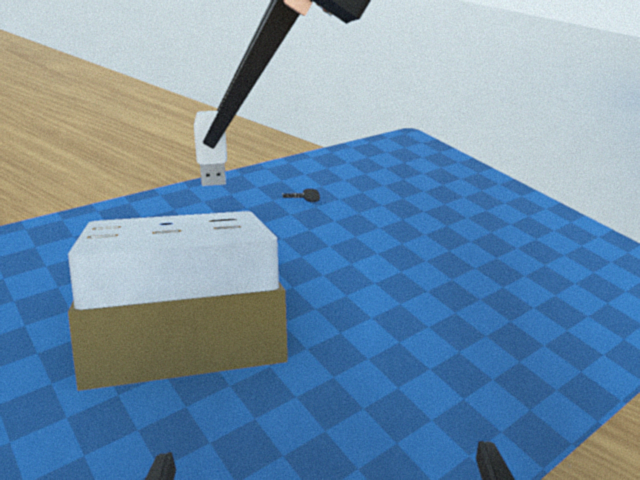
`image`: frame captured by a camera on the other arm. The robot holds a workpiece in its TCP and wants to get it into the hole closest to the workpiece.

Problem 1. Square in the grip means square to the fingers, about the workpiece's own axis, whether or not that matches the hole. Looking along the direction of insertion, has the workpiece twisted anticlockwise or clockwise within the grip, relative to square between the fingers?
anticlockwise

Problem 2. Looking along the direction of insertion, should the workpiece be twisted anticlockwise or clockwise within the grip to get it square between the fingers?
clockwise

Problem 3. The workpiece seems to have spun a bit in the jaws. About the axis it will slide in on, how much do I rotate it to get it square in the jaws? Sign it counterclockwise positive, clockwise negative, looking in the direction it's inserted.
-7°

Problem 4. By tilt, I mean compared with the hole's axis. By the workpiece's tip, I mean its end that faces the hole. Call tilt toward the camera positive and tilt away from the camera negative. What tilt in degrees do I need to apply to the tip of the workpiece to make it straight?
+14°

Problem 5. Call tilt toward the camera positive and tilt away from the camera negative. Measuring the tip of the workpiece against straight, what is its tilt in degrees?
-14°

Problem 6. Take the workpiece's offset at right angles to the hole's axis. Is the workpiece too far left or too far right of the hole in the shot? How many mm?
Left, 5.7 mm
